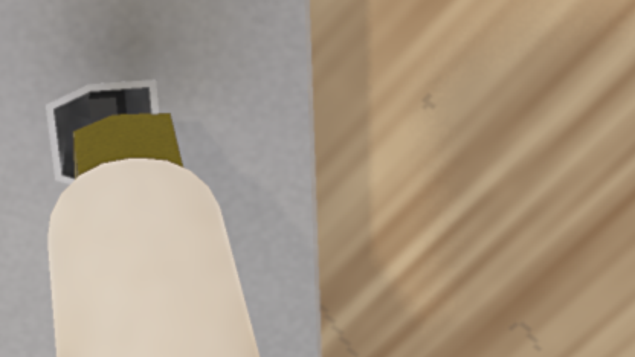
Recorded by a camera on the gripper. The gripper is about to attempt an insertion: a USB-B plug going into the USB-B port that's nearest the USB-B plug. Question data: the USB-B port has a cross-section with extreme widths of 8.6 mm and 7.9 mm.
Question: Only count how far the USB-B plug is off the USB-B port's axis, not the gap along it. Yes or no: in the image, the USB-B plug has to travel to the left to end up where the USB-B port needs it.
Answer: Yes
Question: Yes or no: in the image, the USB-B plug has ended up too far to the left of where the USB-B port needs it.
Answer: No
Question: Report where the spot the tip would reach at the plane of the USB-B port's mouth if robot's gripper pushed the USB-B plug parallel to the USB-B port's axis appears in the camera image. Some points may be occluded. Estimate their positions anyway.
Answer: (125, 110)
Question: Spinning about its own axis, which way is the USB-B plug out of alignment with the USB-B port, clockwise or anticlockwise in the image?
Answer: It's out clockwise.
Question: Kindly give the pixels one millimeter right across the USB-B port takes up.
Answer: 12.3
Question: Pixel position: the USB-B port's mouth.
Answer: (105, 138)
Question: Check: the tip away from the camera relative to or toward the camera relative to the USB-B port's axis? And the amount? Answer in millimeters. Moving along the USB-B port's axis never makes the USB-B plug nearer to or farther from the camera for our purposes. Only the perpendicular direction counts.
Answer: toward, 2.6 mm
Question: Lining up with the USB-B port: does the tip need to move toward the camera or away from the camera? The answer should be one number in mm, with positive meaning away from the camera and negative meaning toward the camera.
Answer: 2.6
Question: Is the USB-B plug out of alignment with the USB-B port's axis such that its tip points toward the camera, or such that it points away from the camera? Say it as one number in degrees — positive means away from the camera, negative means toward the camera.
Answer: 1.4
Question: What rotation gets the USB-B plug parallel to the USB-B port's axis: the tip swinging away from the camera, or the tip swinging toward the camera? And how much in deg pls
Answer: toward, 1.4°
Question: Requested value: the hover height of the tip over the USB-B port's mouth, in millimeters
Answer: 9.1 mm
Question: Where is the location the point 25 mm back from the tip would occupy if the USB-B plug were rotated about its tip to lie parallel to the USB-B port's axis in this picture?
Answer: (111, 339)
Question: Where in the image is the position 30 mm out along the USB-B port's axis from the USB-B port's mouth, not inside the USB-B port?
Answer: (89, 337)
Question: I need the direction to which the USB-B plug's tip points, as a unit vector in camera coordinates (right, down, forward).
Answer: [-0.09, -0.55, 0.83]
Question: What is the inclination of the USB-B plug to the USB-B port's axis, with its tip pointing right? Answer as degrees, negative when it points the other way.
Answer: -5.8
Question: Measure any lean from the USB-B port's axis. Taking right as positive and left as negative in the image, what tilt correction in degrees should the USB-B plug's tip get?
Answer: 5.8°
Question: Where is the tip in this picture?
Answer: (122, 162)
